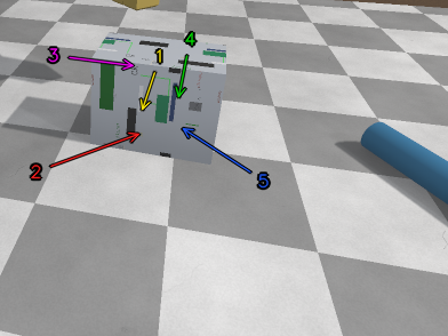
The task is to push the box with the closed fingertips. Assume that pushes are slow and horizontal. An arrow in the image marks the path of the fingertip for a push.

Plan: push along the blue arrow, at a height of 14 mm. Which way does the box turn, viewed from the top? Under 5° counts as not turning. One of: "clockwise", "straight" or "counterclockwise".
counterclockwise
